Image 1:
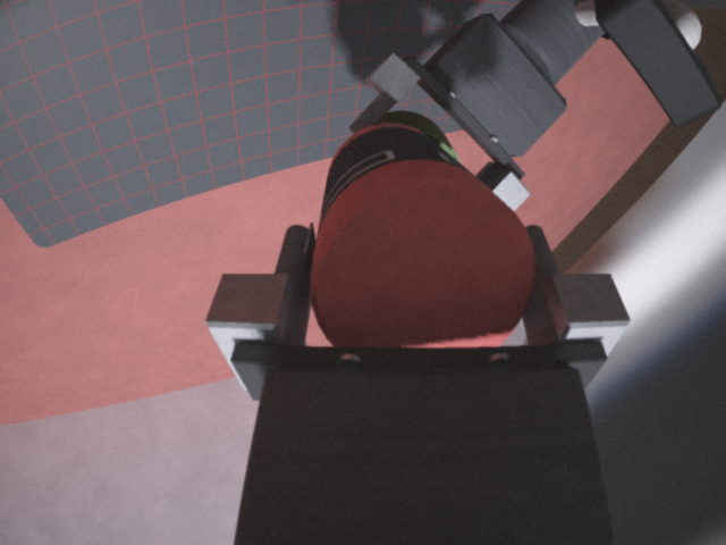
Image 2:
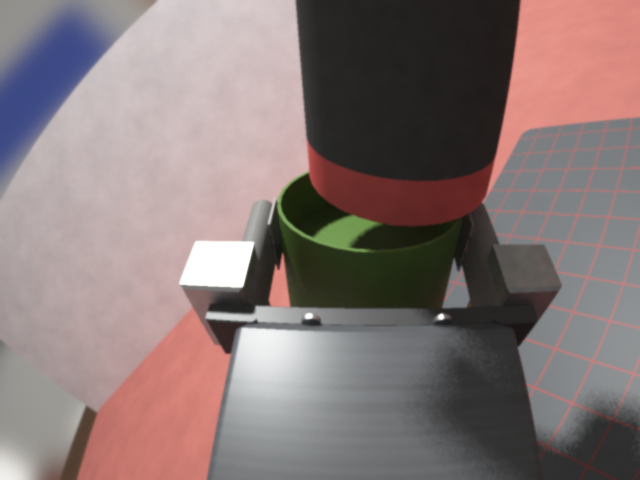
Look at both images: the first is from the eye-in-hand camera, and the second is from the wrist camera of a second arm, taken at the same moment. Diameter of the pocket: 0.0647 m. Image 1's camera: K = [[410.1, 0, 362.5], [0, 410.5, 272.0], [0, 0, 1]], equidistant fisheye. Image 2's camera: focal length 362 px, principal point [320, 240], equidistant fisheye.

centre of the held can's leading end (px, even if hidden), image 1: [388, 183]
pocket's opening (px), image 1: [404, 187]
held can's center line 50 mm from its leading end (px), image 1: [400, 216]
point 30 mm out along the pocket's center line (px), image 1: [407, 210]
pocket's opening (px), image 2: [370, 196]
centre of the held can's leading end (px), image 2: [399, 173]
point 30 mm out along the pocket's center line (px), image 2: [372, 115]
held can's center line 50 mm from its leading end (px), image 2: [407, 30]
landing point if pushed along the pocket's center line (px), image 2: [397, 194]
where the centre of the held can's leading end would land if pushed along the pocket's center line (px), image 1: [388, 178]
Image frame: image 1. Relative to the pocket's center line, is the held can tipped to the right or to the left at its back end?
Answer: right
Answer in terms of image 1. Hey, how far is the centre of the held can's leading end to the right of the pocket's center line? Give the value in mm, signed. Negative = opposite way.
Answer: -8
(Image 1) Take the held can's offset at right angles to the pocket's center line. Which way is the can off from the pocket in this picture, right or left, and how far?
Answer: Left, 8 mm
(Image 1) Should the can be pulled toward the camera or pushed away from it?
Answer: pushed
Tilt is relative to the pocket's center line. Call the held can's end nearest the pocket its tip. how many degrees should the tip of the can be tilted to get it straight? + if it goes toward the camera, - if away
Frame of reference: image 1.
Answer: +4°
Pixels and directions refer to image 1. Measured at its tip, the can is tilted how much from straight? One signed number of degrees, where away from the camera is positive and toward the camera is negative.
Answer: +4°
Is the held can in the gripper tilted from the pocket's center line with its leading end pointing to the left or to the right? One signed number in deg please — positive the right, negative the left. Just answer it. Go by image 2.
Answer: -1
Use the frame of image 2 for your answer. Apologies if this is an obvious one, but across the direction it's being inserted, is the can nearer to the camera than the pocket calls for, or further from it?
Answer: further
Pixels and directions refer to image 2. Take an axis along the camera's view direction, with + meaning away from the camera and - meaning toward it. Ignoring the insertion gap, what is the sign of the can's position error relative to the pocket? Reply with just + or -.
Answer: +
